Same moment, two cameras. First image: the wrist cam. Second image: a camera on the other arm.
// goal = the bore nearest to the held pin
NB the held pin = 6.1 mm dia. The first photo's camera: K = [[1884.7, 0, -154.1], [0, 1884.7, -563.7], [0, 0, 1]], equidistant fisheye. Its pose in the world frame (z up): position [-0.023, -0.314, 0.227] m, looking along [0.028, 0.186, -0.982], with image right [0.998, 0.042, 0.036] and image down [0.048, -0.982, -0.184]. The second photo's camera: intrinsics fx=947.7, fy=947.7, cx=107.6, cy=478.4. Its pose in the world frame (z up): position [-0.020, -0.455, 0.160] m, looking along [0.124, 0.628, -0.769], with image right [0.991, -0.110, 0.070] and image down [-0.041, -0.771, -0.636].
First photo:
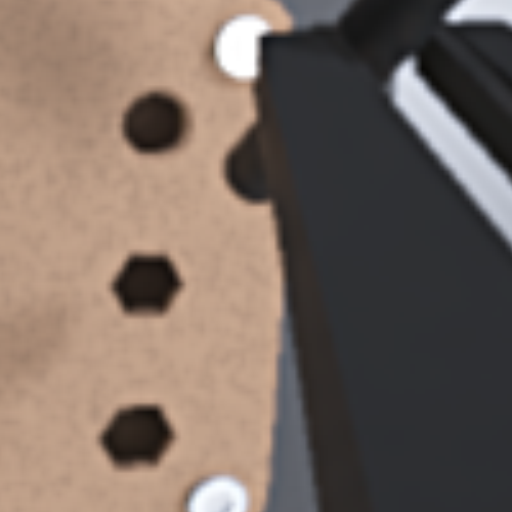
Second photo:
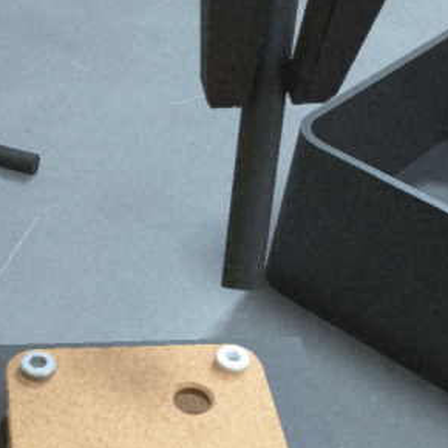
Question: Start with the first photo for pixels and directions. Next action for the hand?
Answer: Swing the held pin's back end 6° left and 32° toward the bottom of the picture, pivoting on its tip. Shift the held pin 4.1 mm left. Then guide it straight in.
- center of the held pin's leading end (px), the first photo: [256, 171]
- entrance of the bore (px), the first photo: [155, 126]
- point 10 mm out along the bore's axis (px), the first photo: [176, 144]
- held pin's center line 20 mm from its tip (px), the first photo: [338, 79]
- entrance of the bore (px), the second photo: [192, 398]
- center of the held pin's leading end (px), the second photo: [241, 288]
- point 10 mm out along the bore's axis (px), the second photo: [201, 354]
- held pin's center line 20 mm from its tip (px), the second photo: [258, 146]
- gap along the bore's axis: 23.2 mm
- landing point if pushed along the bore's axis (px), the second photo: [216, 397]
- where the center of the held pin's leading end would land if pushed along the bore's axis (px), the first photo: [197, 125]
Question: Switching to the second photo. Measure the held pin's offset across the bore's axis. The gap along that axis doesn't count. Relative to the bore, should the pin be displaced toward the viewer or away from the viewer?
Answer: Toward the viewer
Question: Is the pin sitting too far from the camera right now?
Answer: Yes
